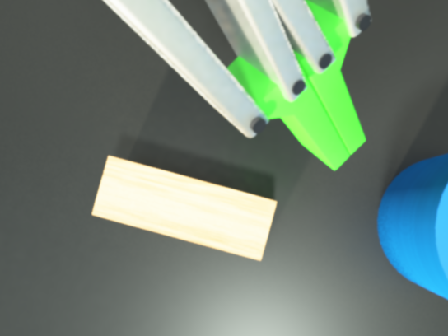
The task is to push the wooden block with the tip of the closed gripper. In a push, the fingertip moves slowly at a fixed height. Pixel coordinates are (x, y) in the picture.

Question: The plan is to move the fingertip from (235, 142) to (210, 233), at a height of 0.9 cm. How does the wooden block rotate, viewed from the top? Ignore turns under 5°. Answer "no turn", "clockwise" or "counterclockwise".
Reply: clockwise
